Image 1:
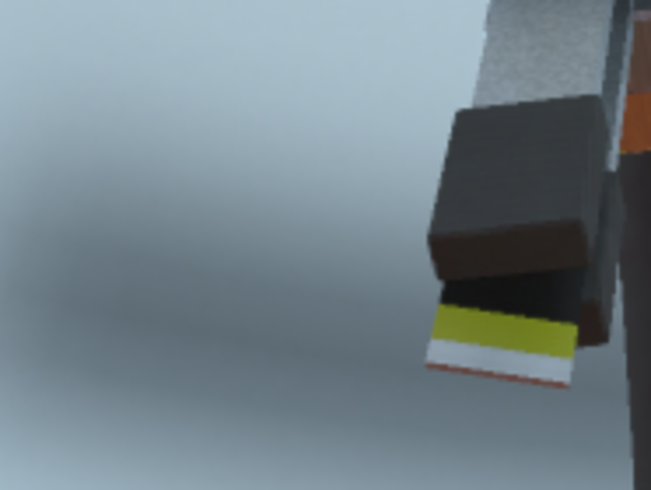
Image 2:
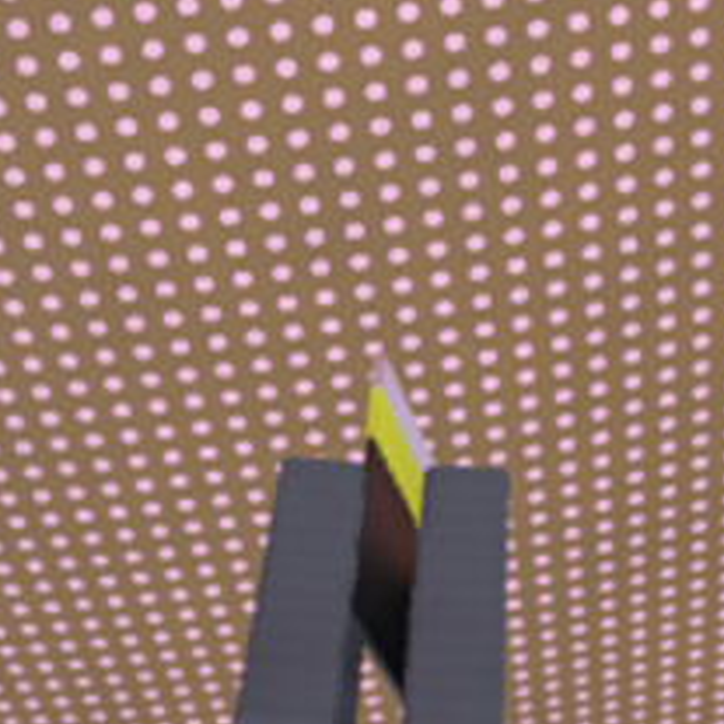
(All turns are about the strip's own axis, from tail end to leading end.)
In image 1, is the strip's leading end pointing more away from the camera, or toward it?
Toward
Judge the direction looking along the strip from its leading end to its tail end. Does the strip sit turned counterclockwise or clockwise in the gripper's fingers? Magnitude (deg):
Clockwise, 18°
